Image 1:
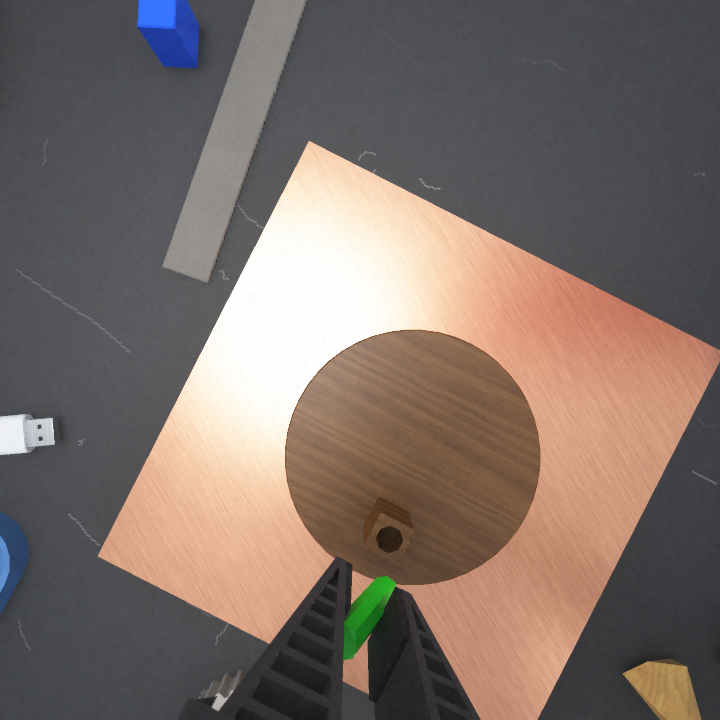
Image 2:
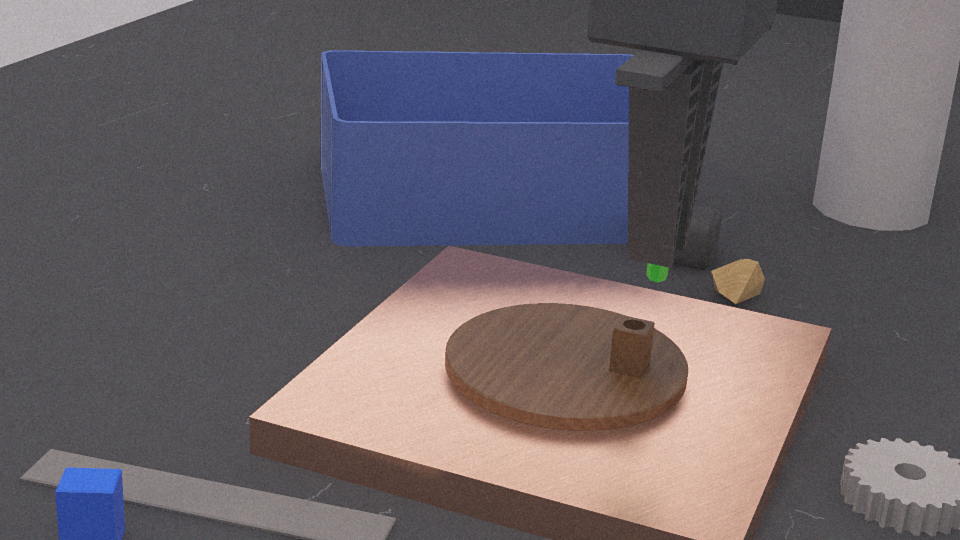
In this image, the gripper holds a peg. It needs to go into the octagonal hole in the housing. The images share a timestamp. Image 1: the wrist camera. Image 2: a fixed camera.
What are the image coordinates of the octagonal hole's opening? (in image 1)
(389, 539)
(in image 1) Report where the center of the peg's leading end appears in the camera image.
(385, 589)
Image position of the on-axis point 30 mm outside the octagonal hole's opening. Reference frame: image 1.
(395, 578)
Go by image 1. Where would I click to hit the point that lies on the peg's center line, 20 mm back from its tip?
(362, 617)
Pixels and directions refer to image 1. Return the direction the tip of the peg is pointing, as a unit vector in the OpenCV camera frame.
[0.36, 0.09, 0.93]
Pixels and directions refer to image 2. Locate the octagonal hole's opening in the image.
(634, 324)
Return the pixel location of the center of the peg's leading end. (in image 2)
(656, 275)
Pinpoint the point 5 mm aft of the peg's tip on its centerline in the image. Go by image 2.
(657, 266)
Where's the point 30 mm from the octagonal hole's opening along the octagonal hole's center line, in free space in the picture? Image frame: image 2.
(641, 258)
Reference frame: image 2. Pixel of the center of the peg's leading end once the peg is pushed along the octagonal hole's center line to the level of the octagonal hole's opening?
(650, 328)
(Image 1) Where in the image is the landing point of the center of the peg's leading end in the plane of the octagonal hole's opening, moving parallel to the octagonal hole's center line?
(381, 557)
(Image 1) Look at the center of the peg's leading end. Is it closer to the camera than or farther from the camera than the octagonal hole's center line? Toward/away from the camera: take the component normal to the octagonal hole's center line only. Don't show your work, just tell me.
farther
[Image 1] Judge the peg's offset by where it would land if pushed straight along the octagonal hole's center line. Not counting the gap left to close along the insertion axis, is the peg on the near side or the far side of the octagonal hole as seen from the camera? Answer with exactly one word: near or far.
far
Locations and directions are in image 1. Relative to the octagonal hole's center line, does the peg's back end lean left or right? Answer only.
left
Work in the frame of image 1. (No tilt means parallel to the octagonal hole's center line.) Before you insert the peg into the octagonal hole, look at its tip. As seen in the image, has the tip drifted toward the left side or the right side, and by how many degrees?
The right side, 20 degrees
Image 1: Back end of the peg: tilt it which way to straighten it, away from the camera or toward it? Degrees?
Away from the camera, 8°
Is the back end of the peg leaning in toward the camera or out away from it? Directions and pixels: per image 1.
toward
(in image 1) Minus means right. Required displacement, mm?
-4 mm
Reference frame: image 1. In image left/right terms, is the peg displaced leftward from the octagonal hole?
Yes
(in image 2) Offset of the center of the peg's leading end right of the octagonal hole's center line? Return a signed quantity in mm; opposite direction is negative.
+7
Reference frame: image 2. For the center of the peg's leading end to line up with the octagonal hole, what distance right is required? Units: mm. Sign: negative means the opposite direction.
-7
